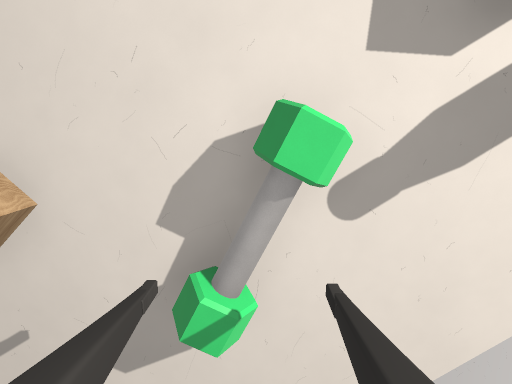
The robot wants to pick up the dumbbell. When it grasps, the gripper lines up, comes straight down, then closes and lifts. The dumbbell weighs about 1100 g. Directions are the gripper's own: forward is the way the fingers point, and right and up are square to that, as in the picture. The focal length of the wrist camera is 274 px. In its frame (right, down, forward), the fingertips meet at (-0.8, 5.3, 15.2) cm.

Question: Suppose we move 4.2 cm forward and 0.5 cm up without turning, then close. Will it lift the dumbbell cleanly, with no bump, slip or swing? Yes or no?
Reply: No

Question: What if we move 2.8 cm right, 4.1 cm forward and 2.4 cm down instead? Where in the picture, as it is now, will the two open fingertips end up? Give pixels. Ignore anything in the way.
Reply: (220, 286) and (350, 288)
